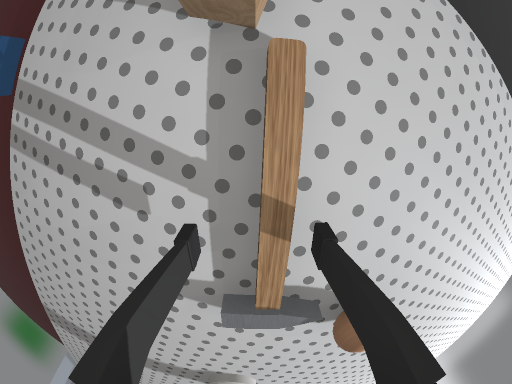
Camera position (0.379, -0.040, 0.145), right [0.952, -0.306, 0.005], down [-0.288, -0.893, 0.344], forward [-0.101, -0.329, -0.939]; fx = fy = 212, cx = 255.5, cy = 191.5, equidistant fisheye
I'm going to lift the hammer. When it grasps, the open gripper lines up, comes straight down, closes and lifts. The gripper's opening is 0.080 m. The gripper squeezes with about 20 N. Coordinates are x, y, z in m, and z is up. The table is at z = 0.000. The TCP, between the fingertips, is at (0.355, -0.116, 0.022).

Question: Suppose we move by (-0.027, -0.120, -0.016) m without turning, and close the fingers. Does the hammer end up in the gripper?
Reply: No
